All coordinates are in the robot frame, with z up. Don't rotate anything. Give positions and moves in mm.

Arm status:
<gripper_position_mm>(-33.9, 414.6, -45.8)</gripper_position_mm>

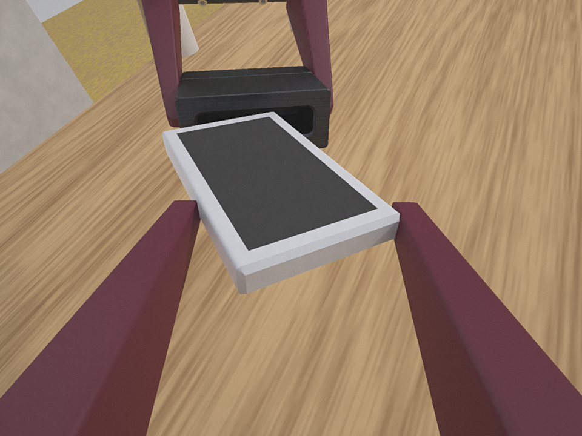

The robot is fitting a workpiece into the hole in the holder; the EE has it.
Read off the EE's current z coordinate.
-45.8
